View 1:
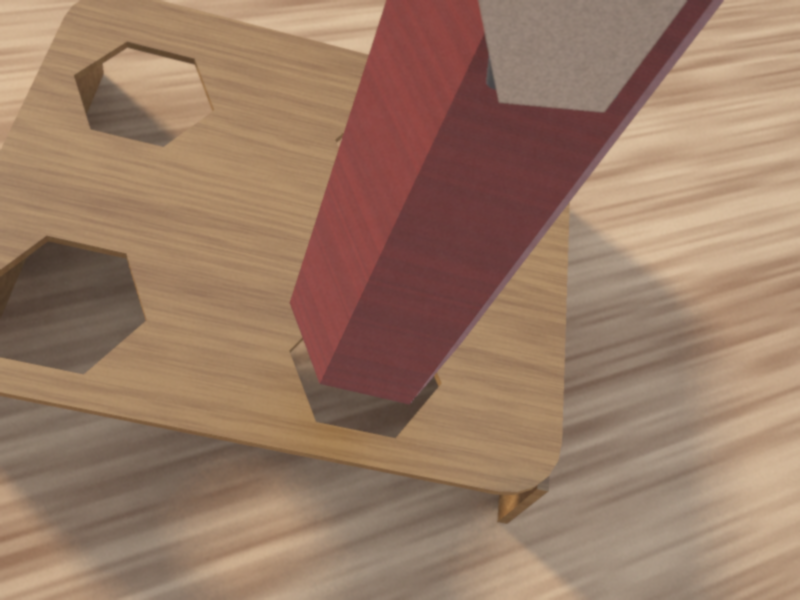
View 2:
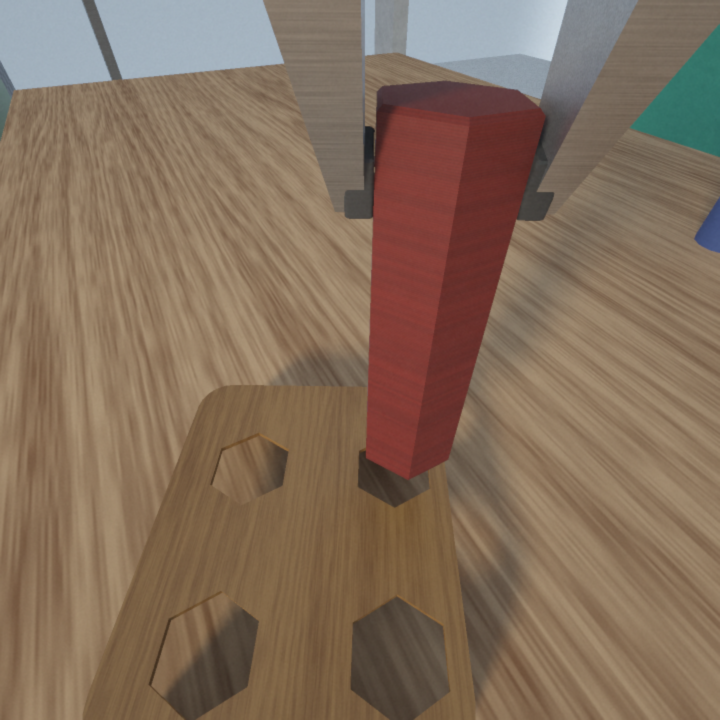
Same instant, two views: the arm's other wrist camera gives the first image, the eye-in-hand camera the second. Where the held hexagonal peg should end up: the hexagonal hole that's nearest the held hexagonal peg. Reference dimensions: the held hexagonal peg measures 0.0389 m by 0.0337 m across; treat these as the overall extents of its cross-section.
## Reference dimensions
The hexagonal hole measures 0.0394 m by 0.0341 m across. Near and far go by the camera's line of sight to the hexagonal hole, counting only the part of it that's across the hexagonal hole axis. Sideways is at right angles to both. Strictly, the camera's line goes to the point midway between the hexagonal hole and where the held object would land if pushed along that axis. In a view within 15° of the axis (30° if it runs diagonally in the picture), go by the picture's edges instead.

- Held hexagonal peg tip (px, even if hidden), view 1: [375, 326]
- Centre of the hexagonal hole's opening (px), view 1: [366, 367]
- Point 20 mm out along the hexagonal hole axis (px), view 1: [382, 331]
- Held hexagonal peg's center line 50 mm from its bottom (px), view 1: [442, 200]
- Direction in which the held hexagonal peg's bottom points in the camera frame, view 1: [-0.25, 0.45, 0.85]
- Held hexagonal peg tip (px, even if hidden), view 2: [405, 441]
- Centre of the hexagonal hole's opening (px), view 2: [393, 468]
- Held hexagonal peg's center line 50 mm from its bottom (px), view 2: [418, 354]
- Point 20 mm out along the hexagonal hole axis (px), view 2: [395, 446]
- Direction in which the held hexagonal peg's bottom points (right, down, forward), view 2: [-0.02, 0.72, 0.70]
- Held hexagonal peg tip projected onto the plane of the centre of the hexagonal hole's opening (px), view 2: [401, 474]
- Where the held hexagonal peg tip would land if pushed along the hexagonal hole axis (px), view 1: [353, 377]
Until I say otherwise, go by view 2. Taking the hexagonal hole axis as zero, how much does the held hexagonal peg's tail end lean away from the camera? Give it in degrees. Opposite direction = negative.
2
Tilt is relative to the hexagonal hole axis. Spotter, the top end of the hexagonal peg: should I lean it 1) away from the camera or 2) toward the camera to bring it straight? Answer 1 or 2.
2
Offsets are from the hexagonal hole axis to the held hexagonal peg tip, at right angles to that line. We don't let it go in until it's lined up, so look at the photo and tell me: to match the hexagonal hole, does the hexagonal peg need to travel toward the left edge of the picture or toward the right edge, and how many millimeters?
Toward the left edge, 4.0 mm
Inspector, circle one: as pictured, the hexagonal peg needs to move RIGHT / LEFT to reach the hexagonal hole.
Left
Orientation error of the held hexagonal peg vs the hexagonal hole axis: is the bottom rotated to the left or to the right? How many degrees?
Left, 1°
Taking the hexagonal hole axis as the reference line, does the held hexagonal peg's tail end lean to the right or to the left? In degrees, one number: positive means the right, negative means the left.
1
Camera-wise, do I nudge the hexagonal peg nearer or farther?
farther
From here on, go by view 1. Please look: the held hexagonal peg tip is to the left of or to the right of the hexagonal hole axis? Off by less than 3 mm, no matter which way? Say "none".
none
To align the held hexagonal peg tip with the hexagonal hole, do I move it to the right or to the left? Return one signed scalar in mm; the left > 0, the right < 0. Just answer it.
-1.9
